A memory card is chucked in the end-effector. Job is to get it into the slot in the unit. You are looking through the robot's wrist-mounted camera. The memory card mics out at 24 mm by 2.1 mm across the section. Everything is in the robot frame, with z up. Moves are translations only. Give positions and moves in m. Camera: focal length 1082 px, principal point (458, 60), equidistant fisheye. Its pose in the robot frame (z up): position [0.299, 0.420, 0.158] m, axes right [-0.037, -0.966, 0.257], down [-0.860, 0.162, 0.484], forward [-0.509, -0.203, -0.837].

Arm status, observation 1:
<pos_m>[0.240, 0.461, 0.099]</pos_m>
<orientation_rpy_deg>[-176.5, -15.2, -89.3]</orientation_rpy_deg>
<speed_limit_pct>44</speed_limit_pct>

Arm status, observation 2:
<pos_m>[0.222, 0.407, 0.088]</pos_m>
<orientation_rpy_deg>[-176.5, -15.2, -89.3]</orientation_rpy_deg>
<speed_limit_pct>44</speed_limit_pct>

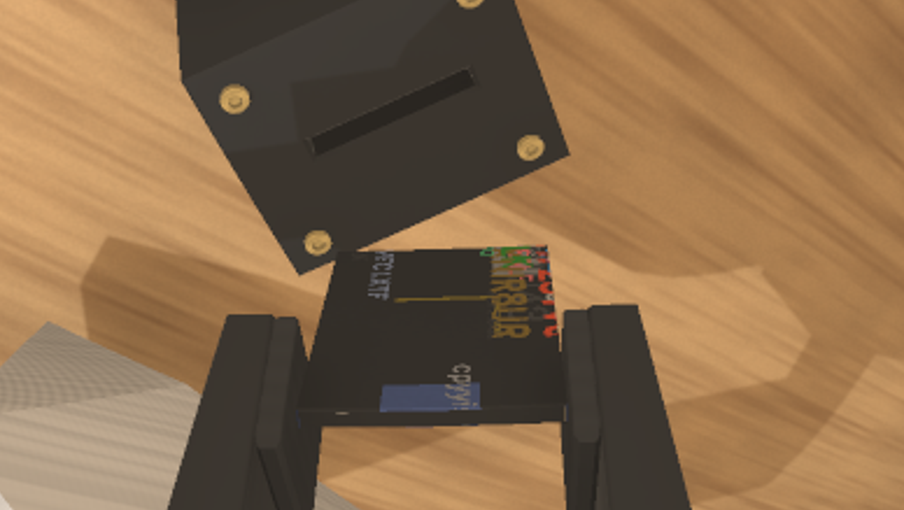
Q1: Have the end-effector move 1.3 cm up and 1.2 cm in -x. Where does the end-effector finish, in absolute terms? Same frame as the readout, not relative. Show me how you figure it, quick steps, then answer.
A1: Now at [0.222, 0.407, 0.088]
Move by [-0.012, 0.000, 0.013]
x: 0.222 - 0.012 = 0.210
y: 0.407 + 0.000 = 0.407
z: 0.088 + 0.013 = 0.101
Final answer: [0.210, 0.407, 0.101]
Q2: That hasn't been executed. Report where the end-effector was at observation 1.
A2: [0.240, 0.461, 0.099]
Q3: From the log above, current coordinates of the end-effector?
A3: [0.222, 0.407, 0.088]
